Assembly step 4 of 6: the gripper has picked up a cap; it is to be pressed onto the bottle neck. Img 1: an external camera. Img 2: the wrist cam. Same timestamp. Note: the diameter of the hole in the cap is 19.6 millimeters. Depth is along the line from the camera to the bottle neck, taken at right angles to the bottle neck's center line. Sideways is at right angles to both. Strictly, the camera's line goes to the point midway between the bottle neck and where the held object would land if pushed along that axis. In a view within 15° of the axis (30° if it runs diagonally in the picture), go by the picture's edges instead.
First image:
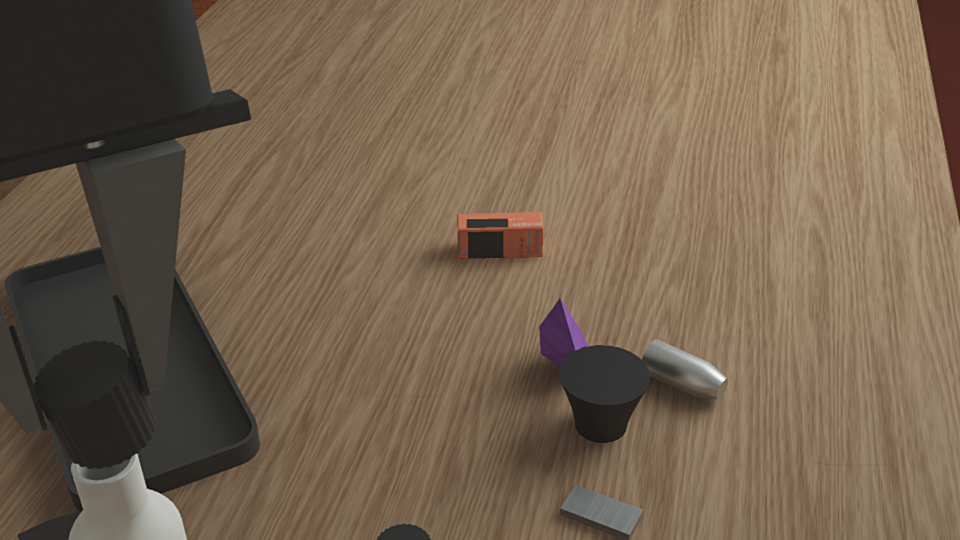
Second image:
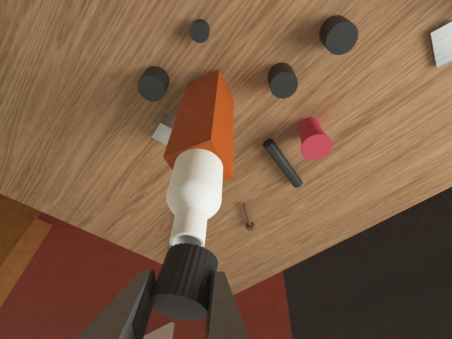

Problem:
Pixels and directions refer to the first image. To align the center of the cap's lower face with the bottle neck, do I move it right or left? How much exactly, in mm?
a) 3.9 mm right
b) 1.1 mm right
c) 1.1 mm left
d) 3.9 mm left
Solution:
d
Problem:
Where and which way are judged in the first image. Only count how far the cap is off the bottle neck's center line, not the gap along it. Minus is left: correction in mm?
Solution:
-3.9 mm
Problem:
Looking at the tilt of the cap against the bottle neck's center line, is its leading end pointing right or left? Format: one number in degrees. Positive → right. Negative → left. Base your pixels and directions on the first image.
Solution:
8
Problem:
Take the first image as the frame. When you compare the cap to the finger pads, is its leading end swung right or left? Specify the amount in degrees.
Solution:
right, 8 deg
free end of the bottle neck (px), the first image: (104, 461)
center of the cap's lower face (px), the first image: (111, 433)
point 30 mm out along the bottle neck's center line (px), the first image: (80, 381)
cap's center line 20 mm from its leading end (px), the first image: (86, 383)
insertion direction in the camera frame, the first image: [0.01, 0.81, 0.59]
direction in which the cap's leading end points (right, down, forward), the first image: [0.12, 0.76, 0.64]
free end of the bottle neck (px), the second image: (187, 243)
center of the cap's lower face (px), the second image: (192, 258)
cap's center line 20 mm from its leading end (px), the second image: (181, 299)
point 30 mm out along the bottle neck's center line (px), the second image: (177, 303)
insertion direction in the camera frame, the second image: [0.02, -0.65, 0.76]
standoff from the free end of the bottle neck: 8.5 mm
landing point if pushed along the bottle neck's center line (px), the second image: (194, 243)
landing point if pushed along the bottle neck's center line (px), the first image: (117, 455)
